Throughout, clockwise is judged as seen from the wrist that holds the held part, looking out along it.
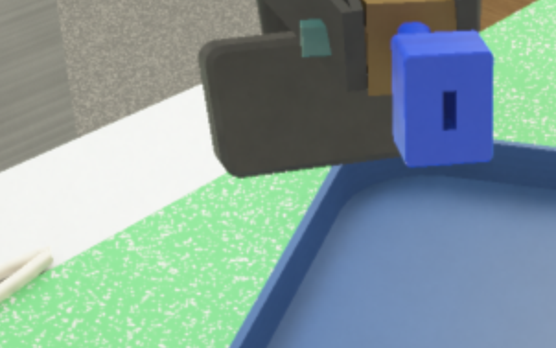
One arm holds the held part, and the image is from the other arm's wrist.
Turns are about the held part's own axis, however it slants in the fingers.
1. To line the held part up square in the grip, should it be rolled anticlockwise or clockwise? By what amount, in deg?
Clockwise, 4 deg
